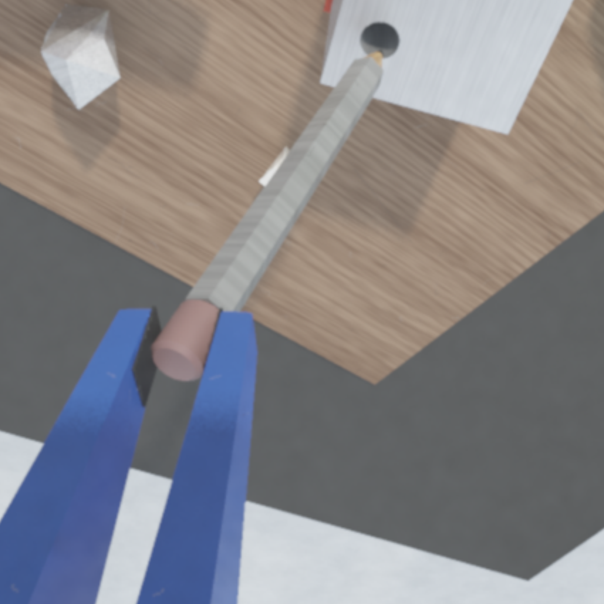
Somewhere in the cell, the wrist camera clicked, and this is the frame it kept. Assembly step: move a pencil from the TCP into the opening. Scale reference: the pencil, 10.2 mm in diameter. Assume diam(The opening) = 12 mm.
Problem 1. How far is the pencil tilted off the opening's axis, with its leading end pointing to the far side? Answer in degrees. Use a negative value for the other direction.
1
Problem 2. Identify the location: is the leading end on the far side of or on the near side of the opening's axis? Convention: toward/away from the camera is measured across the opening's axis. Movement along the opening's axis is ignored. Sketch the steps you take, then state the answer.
Leading end at (380, 51), opening at (379, 40)
Gap along the axis ≈ 5.5 mm
Pushed straight in, it lands at (381, 43)
Its miss has a component of 2.2 px to the far side
Scale that way ≈ 3.15 px/mm
Offset = 2.2 / 3.15 = 0.7 mm
Final answer: far side
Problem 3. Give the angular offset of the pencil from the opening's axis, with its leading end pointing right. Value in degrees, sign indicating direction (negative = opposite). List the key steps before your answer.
Leading end at (380, 51)
50 mm back along its center line: (322, 139)
If it were straight, that would be at (377, 147)
The difference has a component of 55.4 px left
At about 4.05 px/mm, that's 55.4 / 4.05 = 13.7 mm
Its tail end leans asin(13.7 / 50) = 16° that way, so its leading end points right
Final answer: 16
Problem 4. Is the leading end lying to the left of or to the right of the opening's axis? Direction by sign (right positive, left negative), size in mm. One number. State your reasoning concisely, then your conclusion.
Leading end at (380, 51), opening at (379, 40)
Gap along the axis ≈ 5.5 mm
Pushed straight in, it lands at (381, 43)
Its miss has a component of 1.5 px right
Scale that way ≈ 3.36 px/mm
Offset = 1.5 / 3.36 = 0.4 mm
Final answer: 0.4
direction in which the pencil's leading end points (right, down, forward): [0.30, -0.64, 0.71]
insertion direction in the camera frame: [0.02, -0.69, 0.73]
